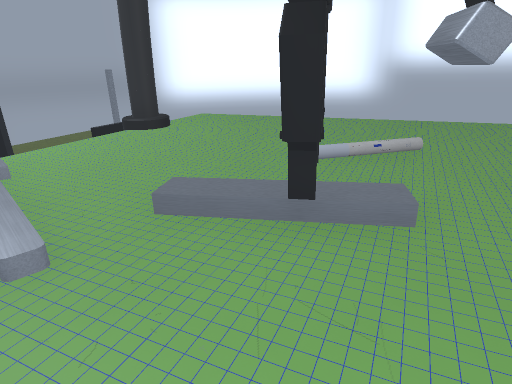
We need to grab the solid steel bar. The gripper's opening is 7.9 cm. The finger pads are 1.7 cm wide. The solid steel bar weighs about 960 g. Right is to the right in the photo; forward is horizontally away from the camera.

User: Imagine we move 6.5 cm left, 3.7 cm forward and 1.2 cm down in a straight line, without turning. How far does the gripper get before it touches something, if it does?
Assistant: About 3.4 cm
